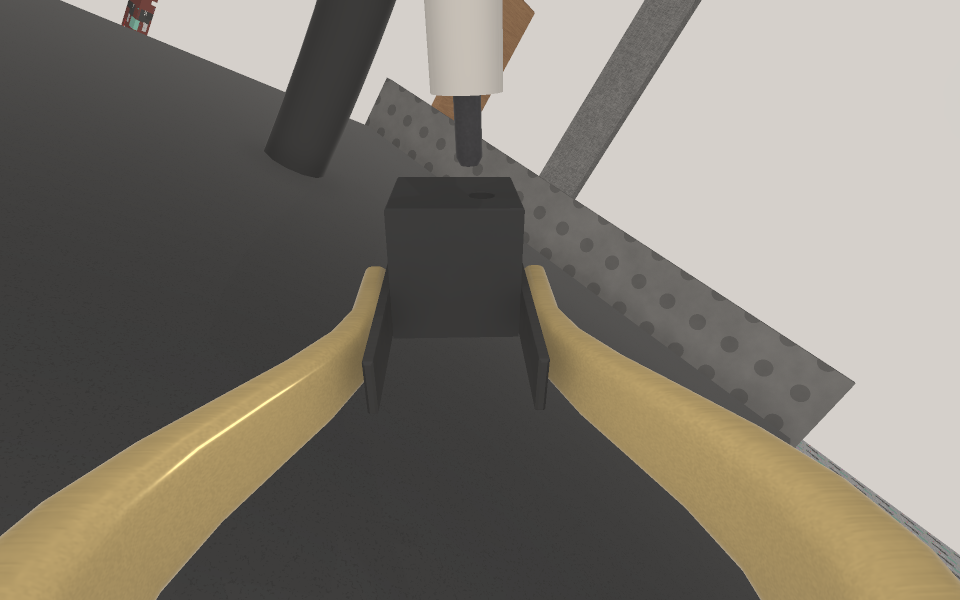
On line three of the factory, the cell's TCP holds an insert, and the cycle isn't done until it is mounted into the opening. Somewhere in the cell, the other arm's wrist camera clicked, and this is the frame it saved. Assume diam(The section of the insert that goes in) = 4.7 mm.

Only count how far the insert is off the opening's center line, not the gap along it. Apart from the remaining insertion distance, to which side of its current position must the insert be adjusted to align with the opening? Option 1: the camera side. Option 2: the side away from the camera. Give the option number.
2
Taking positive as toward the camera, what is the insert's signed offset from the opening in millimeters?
+2 mm
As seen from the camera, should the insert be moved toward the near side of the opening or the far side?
far
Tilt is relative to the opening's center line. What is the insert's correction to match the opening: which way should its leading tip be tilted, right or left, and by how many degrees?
Left, 2 degrees
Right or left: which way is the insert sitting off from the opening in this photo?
left
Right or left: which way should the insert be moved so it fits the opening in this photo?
right
